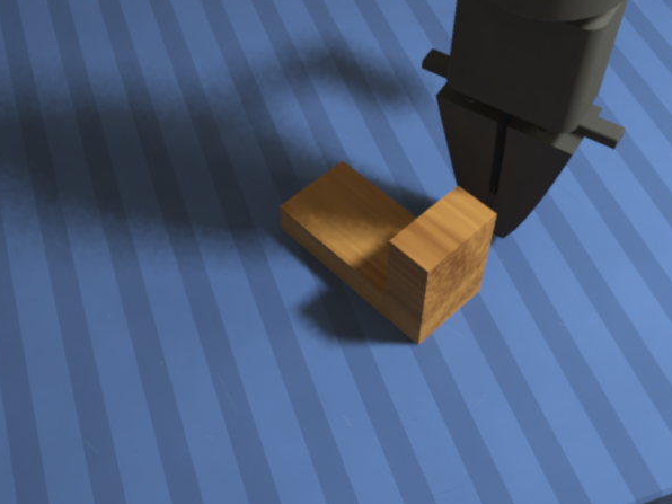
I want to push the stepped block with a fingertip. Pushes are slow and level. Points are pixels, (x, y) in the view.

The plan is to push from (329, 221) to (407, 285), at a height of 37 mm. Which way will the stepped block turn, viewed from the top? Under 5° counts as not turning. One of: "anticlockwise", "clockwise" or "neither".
anticlockwise
